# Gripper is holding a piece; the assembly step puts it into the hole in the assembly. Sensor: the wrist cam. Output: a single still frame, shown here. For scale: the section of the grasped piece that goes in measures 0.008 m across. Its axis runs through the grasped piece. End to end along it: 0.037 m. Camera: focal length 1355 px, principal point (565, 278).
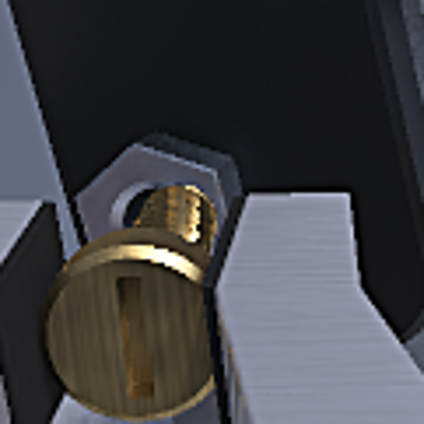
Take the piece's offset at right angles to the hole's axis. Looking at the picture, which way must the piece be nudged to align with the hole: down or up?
Down
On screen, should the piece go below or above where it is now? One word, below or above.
below
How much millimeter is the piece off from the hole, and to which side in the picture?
9.7 mm to the right
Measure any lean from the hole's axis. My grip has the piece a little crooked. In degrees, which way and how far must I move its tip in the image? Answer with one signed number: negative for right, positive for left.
-10°
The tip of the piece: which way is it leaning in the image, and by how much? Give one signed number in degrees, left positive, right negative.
10°
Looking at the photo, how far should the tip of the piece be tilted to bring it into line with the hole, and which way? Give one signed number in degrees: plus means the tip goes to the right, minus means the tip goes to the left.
10°
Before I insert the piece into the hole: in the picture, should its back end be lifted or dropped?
Lifted
